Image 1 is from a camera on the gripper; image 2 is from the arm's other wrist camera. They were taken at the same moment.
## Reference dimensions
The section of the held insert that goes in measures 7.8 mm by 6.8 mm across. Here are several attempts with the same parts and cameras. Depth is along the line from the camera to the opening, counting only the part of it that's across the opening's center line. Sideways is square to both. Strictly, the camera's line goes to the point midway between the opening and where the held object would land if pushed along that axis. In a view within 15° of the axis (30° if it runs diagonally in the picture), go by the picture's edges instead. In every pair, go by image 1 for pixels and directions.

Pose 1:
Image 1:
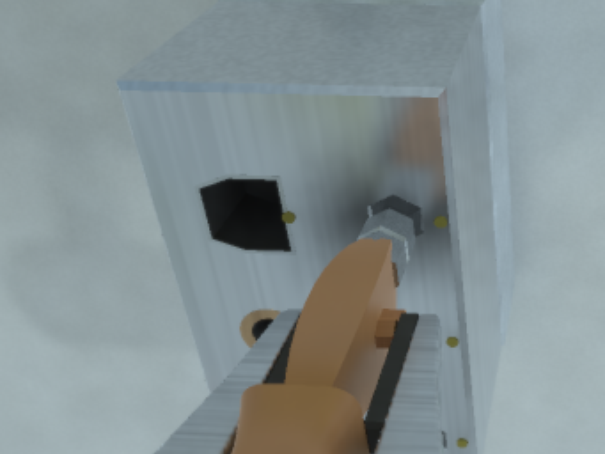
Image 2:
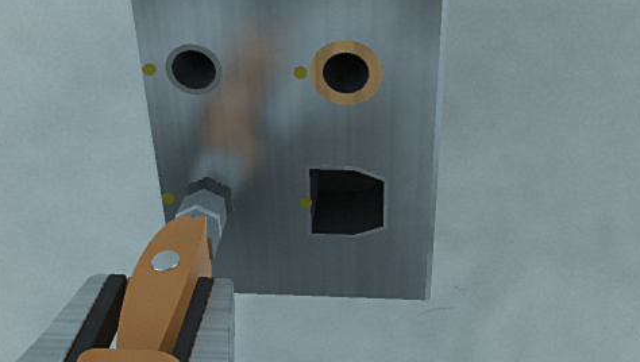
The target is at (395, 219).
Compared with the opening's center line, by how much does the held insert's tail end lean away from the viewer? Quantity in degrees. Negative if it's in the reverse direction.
0
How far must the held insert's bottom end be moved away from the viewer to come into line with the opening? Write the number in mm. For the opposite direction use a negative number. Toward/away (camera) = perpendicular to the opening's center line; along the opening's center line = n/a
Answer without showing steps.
0
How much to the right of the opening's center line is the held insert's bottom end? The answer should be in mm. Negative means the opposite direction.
0
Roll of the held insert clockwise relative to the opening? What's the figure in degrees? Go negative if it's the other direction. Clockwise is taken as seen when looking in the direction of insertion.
0

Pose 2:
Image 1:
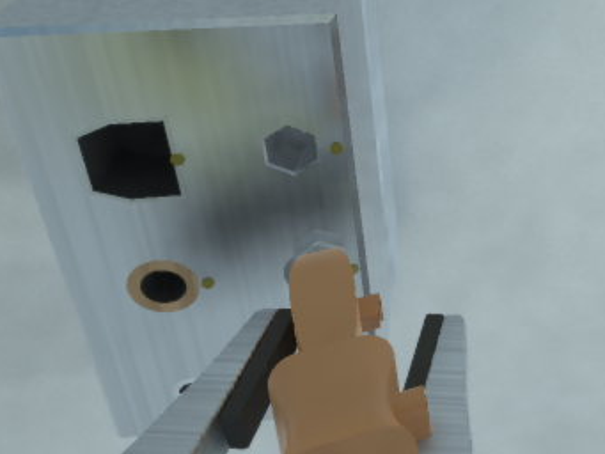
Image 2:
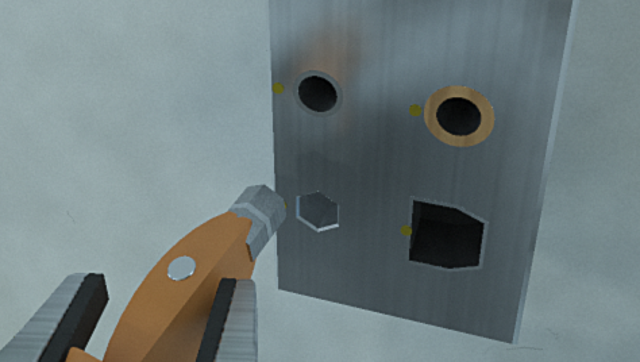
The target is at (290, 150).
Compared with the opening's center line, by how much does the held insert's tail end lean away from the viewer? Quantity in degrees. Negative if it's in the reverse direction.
-14
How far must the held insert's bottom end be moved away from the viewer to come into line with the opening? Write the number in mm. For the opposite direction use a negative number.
-9
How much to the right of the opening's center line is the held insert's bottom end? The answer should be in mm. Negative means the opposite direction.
8
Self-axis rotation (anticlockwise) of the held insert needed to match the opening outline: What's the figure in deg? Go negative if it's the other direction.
-2

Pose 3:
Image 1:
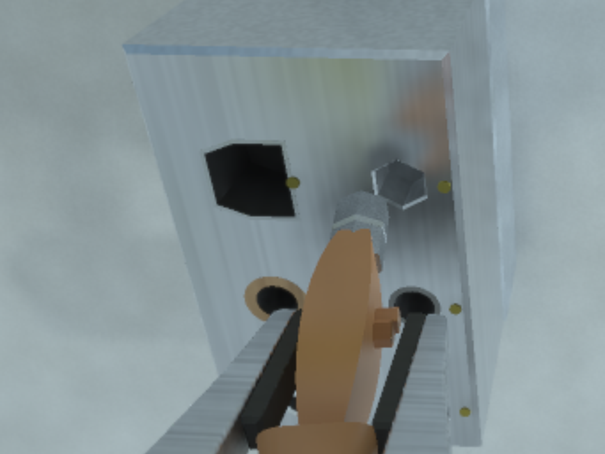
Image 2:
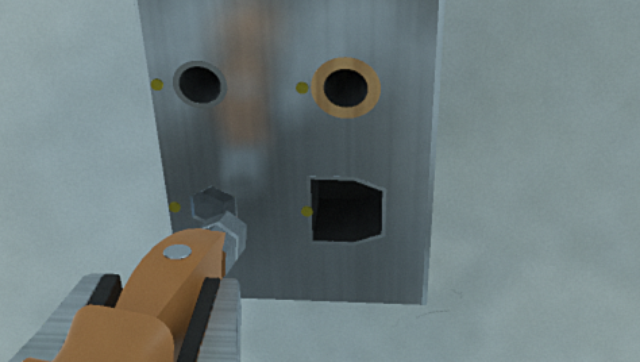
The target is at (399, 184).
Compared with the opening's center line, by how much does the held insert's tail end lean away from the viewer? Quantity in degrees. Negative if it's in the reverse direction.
10
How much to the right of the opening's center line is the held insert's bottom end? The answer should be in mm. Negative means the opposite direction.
-3
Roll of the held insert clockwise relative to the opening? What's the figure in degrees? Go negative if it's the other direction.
3

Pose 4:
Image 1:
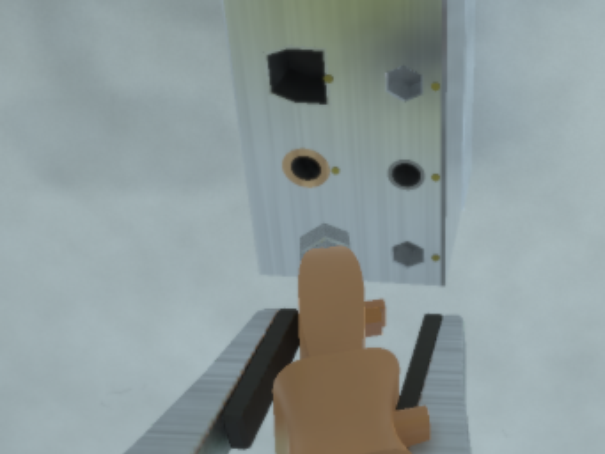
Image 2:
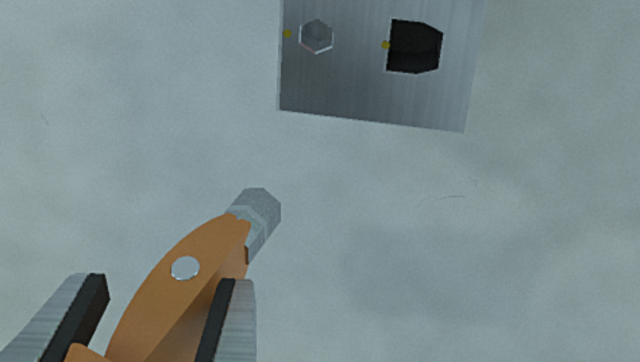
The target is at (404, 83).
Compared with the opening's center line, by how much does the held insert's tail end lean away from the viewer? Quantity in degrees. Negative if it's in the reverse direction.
-17
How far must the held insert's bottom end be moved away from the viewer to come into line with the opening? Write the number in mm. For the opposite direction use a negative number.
4
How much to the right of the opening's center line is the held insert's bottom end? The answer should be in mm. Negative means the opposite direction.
-2
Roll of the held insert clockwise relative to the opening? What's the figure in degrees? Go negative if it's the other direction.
2

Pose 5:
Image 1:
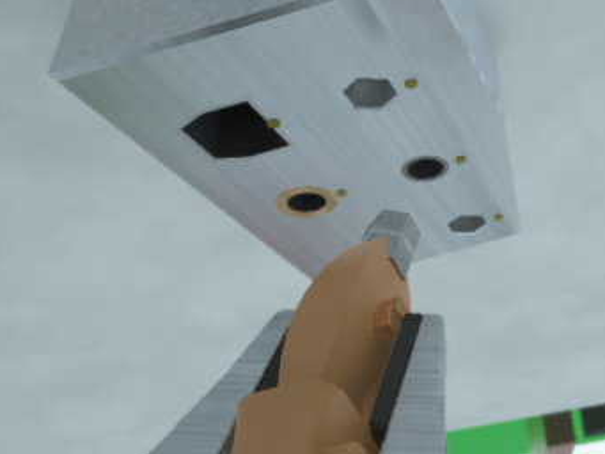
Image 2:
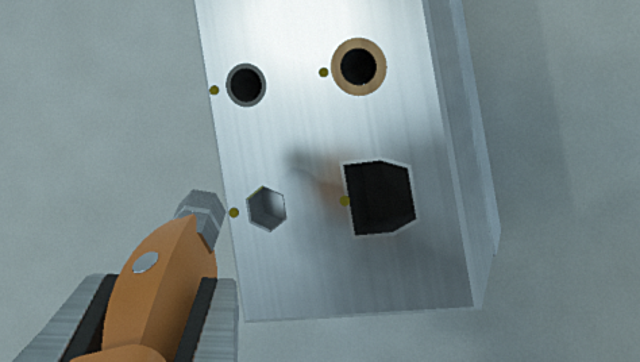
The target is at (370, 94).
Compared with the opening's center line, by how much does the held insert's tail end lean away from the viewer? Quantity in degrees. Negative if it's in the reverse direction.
-22
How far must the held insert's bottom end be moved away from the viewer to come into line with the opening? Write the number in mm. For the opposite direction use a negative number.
-5
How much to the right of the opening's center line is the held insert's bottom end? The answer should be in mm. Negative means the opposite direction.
3
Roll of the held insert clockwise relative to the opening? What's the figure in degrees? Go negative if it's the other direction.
-7

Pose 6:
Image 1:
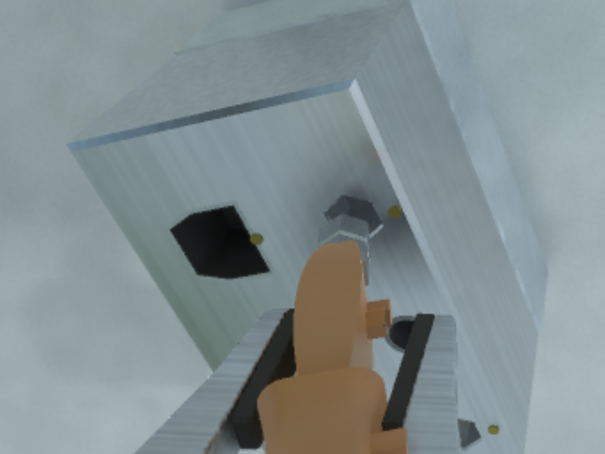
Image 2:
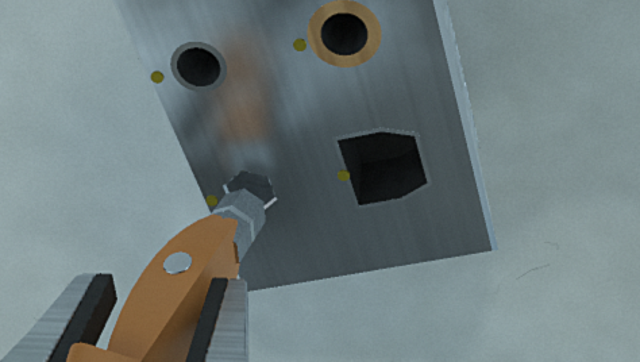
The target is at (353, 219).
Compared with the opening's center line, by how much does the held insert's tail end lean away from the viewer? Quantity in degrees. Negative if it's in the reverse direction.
-10
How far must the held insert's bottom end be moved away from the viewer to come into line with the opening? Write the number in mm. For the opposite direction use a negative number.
0
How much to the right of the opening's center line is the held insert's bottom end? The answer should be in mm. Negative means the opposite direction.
0
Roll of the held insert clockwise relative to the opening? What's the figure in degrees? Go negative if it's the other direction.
15
